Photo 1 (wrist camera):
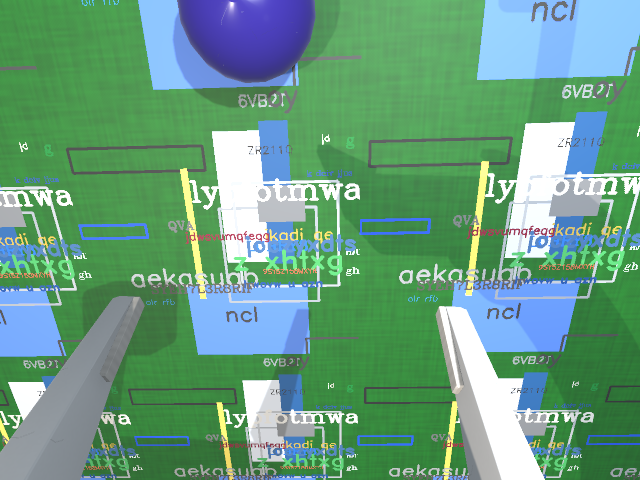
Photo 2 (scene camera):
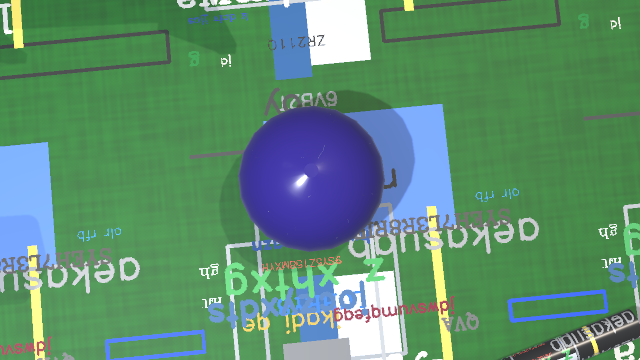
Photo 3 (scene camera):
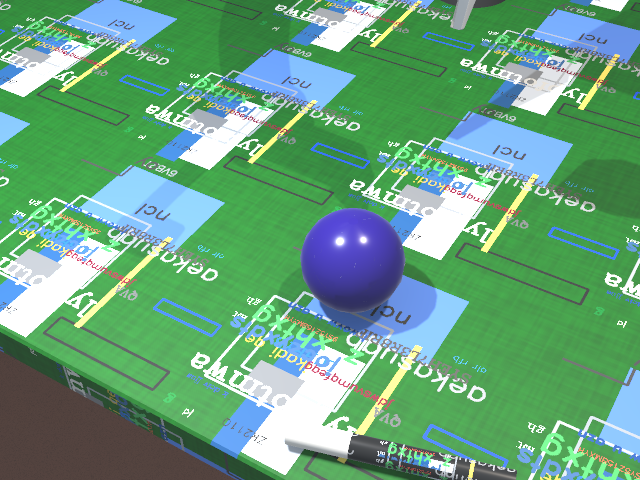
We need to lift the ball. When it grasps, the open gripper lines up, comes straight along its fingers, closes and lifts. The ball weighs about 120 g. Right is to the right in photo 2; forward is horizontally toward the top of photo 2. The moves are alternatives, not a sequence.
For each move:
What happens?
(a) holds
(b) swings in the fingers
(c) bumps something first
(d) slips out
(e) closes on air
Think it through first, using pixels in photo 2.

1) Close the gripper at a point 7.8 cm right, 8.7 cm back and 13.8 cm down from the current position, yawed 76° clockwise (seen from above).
Open fingertips: [361, 67] and [413, 236]
Their height above the table: 3.6 cm
Way in: clear.
Between the pads: nothing. They close 0.2 cm to the side of it.
Answer: e

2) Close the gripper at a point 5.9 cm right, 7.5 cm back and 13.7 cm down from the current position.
Open fingertips: [260, 133] and [437, 125]
Their height above the table: 3.6 cm
Way in: a finger hits the ball at [259, 129].
Answer: c
